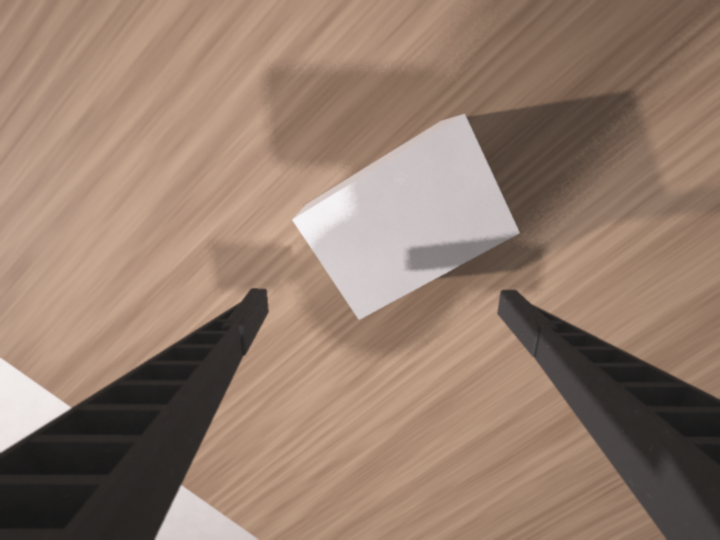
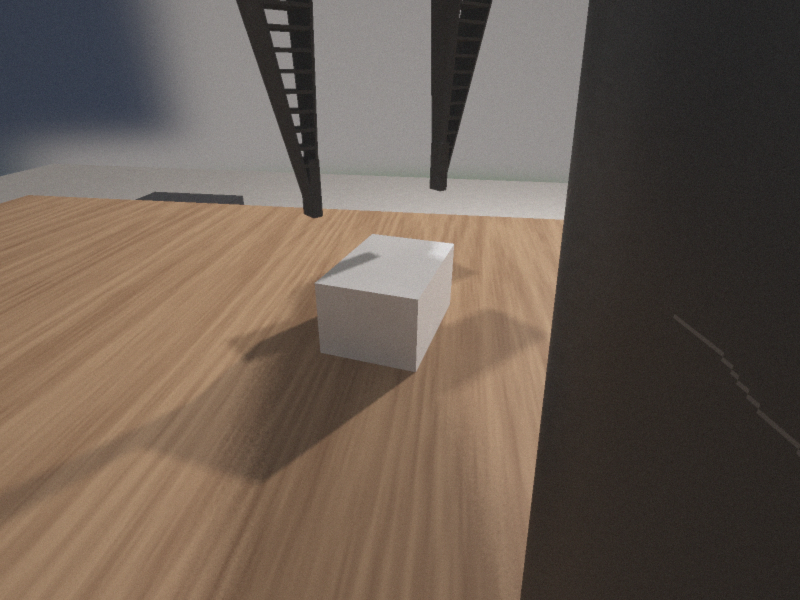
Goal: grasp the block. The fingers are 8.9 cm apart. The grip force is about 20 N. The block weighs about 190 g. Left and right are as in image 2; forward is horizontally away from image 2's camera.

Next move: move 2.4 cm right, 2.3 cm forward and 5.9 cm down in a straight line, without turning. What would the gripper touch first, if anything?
The block
